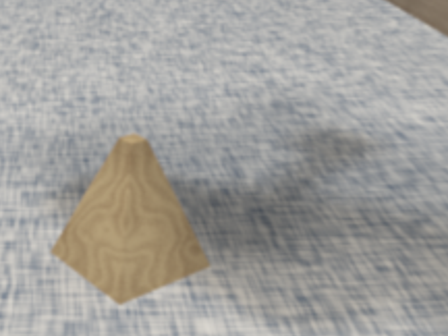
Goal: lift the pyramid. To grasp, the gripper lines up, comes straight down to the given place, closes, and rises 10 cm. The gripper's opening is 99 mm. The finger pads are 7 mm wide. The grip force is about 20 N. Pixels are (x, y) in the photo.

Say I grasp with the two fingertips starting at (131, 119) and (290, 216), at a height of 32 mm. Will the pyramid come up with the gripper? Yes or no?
No
